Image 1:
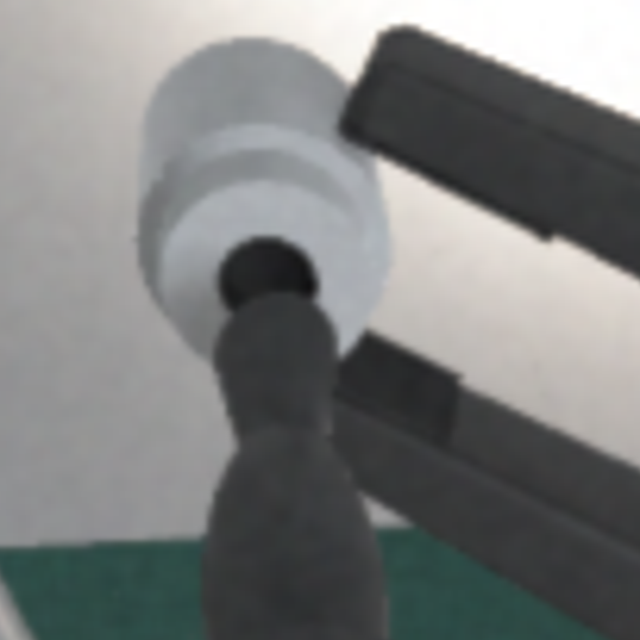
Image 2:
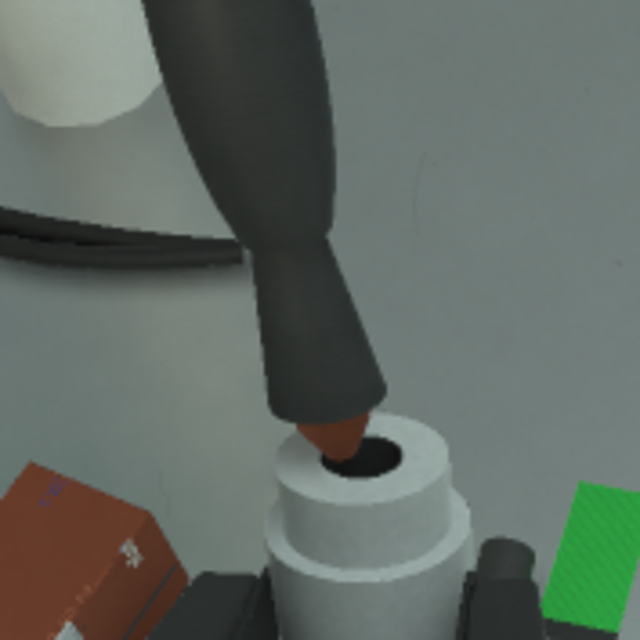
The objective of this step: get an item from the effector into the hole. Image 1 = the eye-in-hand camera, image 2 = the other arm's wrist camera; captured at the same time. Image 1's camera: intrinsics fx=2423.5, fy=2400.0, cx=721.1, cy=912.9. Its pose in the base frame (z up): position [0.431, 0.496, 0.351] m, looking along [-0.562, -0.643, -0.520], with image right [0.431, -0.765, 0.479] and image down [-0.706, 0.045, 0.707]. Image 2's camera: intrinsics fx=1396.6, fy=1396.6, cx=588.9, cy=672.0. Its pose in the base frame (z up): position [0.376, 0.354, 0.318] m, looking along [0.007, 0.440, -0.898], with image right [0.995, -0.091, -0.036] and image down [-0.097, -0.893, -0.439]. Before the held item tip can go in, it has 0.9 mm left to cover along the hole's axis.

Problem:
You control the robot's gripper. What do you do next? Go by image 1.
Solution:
Swing the item's back end 8° toward the camera, pivoting on its tip. Move the item 1.6 mm toward the camera. Then guide it straight in.
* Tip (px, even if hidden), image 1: (272, 313)
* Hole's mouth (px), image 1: (268, 284)
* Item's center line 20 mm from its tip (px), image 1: (286, 493)
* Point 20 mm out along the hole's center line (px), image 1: (278, 421)
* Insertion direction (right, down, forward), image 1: [-0.17, -0.60, 0.78]
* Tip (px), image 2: (342, 451)
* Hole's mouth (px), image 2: (362, 456)
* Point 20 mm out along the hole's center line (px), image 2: (338, 200)
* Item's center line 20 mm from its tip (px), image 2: (277, 199)
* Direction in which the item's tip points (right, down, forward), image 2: [0.09, 0.72, 0.69]
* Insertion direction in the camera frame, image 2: [-0.03, 0.76, 0.64]
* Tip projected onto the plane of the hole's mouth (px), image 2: (343, 462)
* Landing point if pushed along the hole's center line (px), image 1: (272, 307)
